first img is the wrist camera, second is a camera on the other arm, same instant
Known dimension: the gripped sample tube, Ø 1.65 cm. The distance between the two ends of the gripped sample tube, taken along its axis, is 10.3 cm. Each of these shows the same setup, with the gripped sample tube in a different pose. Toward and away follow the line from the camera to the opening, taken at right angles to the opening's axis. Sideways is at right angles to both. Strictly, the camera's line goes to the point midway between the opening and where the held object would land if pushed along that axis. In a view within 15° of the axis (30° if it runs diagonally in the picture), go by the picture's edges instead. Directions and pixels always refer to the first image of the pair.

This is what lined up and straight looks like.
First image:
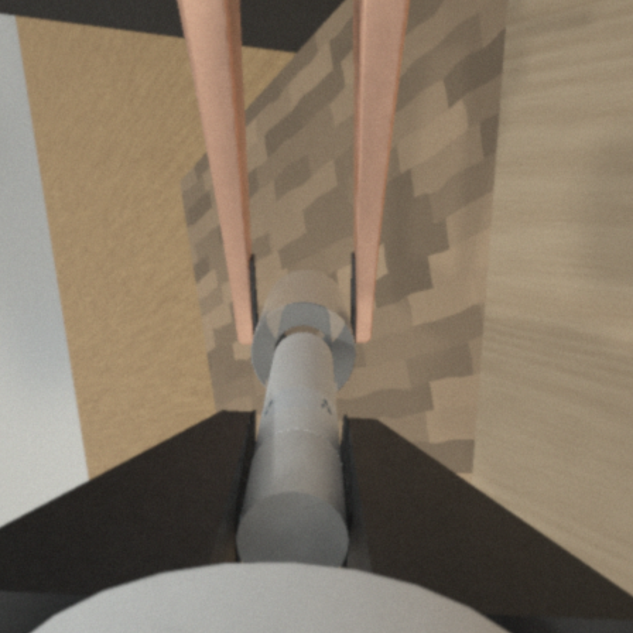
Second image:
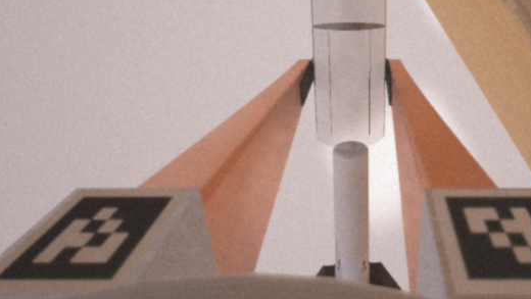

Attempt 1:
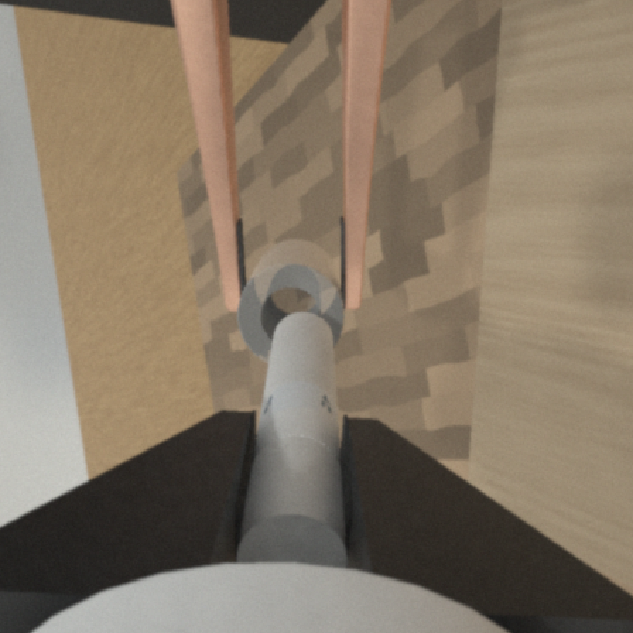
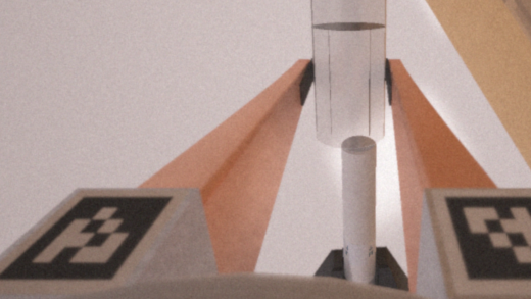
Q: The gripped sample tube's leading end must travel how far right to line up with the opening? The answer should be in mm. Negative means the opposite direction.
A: -3.5

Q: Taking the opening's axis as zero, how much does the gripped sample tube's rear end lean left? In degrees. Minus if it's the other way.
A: 0

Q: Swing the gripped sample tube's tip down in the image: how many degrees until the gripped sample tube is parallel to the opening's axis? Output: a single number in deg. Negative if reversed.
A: 5

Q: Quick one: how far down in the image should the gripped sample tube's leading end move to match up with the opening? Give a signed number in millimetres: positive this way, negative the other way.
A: -4.8
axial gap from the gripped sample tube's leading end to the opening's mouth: 6.9 mm

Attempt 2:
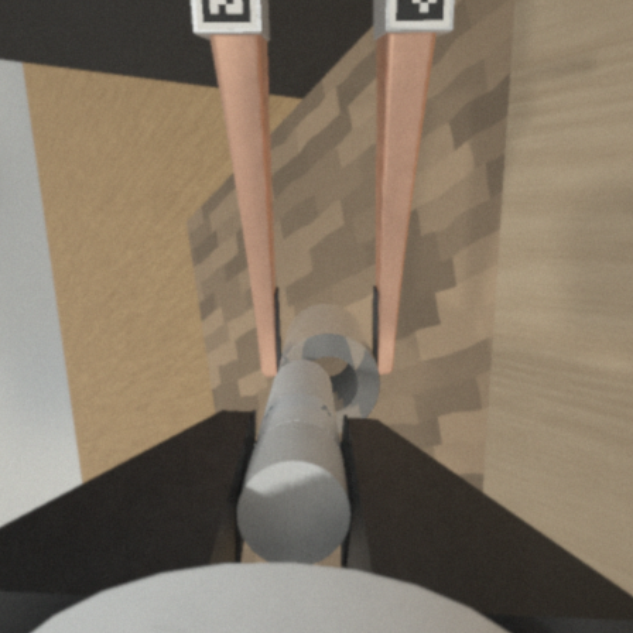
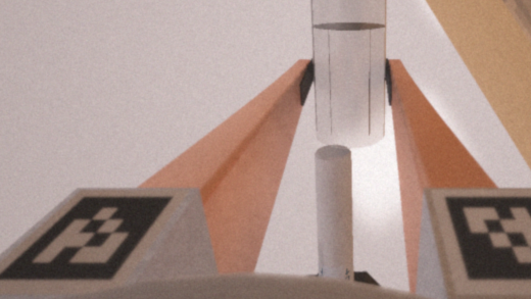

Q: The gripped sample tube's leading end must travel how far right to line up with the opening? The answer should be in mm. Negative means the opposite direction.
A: 7.7

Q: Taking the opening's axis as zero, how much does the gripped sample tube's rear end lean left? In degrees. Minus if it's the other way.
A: 0

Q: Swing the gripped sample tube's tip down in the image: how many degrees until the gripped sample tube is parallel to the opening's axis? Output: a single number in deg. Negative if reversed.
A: -4

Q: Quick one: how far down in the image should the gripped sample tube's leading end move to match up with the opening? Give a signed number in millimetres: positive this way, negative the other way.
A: 1.1
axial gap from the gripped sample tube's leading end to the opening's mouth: 7.7 mm

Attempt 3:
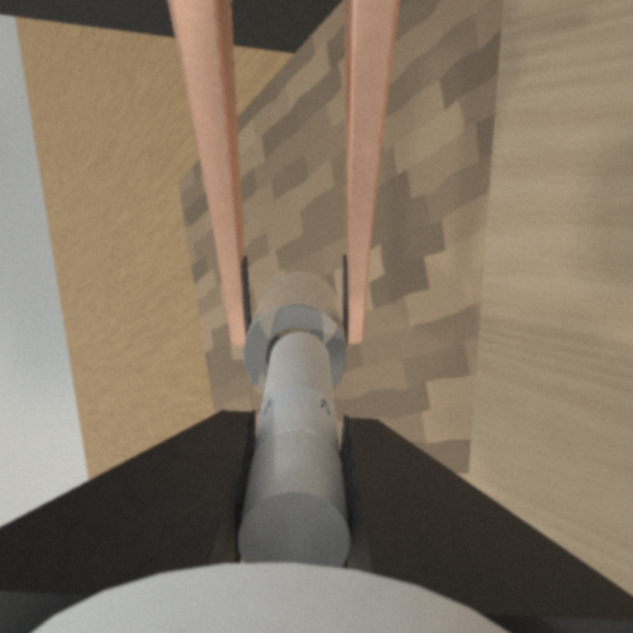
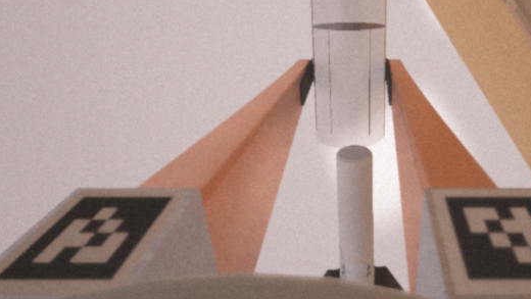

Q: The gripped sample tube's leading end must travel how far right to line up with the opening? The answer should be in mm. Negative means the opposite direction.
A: -1.6

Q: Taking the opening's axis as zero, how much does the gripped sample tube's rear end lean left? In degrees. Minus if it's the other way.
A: -1

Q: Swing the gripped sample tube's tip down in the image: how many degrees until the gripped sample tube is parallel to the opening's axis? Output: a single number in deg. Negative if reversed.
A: 0

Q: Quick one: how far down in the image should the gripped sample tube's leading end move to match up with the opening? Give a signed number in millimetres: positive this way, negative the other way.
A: 1.1
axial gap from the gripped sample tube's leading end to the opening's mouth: 8.4 mm

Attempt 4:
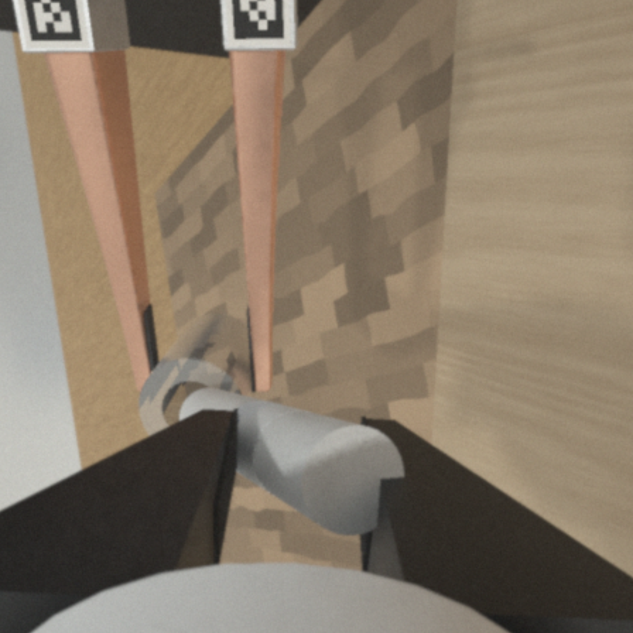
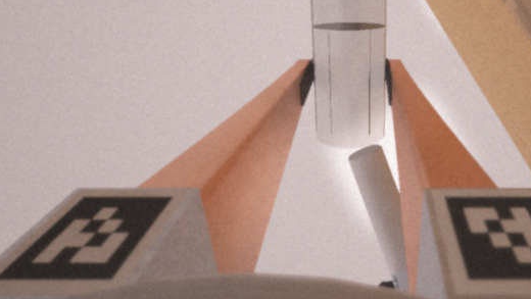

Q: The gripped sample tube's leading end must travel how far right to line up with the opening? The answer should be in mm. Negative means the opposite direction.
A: -5.2

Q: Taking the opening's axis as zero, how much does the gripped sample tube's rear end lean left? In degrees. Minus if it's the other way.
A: -12

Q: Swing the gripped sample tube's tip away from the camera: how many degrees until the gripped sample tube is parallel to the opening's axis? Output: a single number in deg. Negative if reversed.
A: -21

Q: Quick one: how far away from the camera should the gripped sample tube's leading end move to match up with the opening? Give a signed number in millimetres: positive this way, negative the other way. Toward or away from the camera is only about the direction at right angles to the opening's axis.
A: 3.0
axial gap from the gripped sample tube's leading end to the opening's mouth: 8.1 mm

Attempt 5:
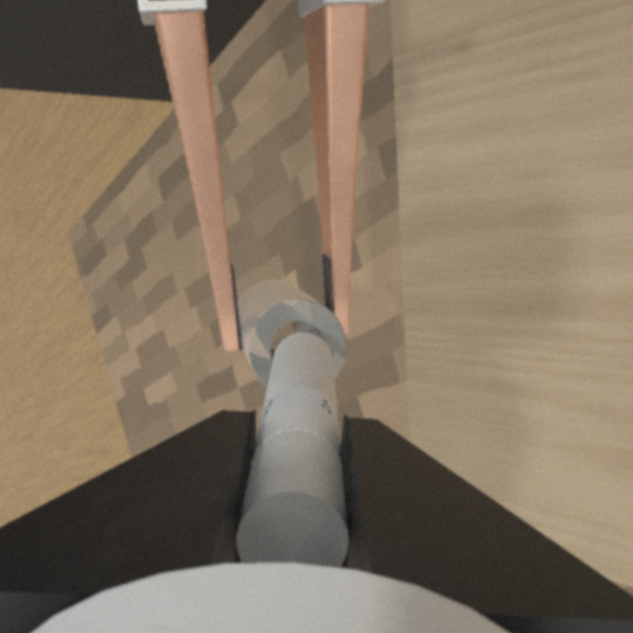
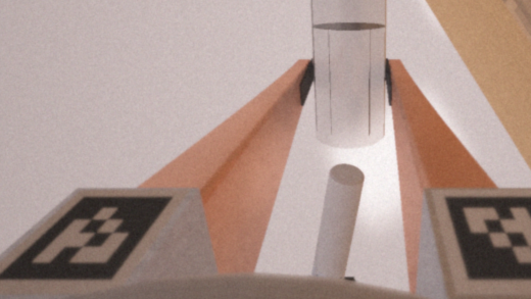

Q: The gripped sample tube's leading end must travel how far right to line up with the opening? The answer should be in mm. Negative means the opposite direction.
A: 1.6

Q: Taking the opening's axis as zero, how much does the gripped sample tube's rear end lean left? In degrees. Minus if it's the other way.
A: 10

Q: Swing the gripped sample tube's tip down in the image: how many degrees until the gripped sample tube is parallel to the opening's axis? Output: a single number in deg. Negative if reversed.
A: 4

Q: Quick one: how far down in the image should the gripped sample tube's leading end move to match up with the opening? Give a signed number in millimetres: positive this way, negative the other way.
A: 0.2
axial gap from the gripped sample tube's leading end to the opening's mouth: 18.8 mm
